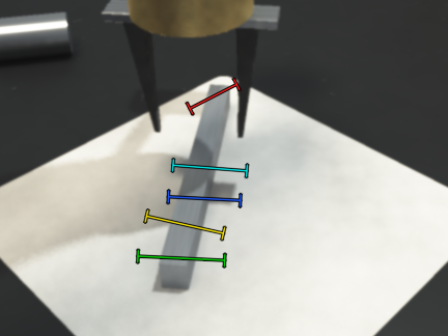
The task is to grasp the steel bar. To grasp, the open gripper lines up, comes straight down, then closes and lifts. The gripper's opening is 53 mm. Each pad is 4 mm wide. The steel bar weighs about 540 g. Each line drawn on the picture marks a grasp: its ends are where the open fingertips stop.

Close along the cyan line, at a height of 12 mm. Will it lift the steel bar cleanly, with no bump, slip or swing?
Yes
